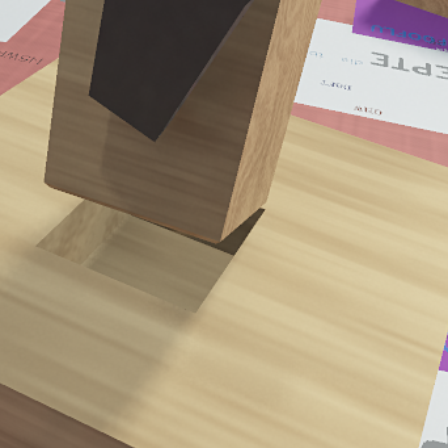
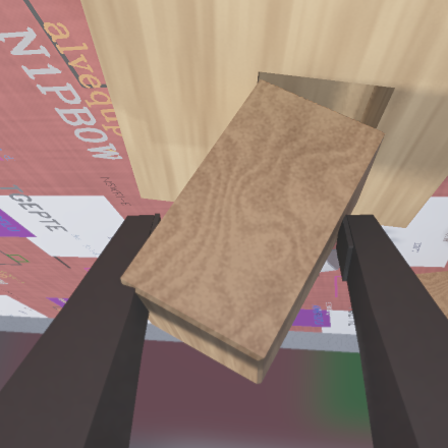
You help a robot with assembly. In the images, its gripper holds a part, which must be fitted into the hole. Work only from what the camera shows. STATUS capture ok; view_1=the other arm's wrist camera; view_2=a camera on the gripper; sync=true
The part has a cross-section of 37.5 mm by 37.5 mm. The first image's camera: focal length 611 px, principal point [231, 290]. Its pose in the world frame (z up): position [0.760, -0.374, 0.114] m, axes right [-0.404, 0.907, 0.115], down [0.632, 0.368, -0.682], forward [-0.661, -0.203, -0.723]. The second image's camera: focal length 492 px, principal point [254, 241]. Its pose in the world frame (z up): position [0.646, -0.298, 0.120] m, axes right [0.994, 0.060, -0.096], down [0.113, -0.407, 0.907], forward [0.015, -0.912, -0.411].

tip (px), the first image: [165, 197]
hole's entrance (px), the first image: [157, 226]
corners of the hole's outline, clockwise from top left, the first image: [35, 246], [127, 158], [265, 209], [195, 313]
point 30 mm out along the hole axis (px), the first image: [161, 110]
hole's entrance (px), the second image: [314, 122]
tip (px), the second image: [314, 143]
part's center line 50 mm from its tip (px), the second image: [233, 278]
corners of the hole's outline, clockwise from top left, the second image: [258, 71], [395, 87], [359, 163], [250, 151]
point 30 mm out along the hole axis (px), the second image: [310, 205]
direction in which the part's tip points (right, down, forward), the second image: [0.48, -0.80, 0.36]
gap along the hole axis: 0.0093 m
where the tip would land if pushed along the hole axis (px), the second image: [315, 119]
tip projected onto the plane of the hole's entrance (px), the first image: [164, 229]
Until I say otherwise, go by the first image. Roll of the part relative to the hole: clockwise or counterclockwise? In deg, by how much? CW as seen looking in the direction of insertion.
counterclockwise, 3.1°
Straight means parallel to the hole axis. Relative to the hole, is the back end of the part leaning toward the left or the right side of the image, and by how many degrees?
Toward the right side, 8.8 degrees
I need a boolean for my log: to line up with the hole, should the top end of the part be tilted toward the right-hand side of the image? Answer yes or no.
no
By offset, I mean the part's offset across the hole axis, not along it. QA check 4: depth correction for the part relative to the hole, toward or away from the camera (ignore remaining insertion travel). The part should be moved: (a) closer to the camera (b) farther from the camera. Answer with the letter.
b
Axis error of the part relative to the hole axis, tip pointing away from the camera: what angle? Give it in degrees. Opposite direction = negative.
-21.8
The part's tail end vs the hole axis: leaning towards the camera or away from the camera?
away
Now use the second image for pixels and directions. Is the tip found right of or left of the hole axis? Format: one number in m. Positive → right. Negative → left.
0.0002
